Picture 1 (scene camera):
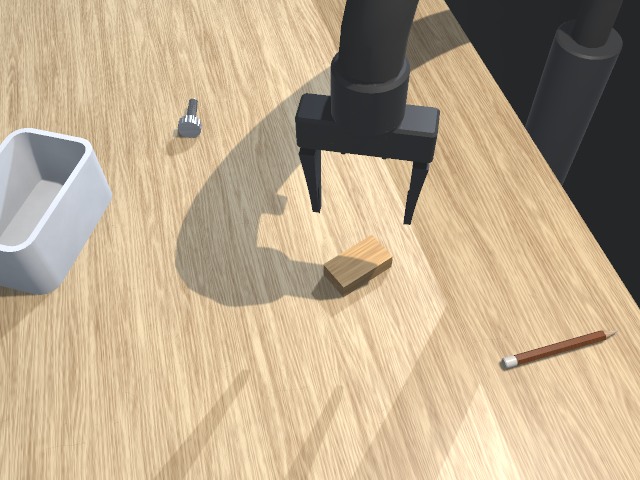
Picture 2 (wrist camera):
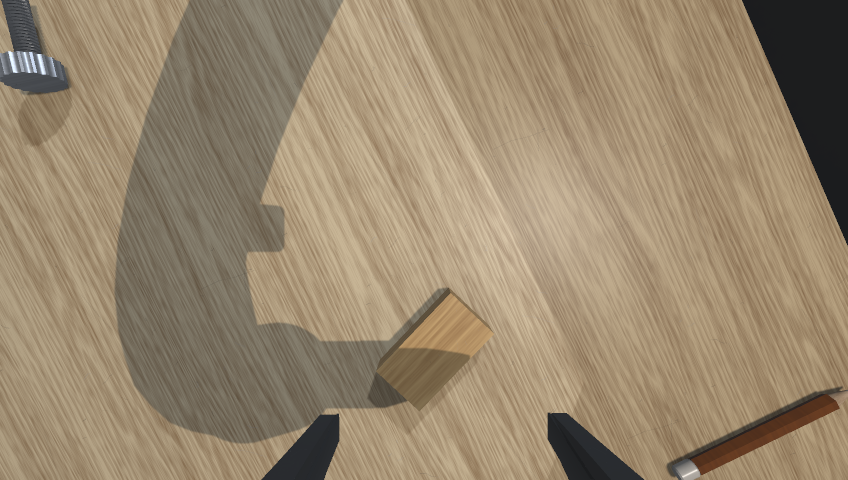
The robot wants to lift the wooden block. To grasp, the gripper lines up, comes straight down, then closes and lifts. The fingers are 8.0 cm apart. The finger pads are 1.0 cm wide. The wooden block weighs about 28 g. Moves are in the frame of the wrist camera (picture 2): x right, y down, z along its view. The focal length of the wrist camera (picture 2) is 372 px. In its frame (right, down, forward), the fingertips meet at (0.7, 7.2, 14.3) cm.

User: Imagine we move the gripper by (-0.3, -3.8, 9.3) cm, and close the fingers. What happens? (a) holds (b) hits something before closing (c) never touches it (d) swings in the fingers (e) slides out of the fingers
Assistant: e

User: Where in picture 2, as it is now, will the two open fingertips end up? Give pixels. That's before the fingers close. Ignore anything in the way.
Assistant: (368, 293) and (494, 292)

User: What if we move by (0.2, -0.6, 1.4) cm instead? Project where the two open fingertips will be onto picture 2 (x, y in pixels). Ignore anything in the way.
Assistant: (352, 396) and (541, 395)

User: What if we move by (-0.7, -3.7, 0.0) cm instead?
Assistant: (322, 330) and (530, 329)

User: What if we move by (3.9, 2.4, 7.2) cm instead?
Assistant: (434, 405) and (572, 404)

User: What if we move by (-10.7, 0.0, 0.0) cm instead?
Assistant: (63, 426) and (270, 425)
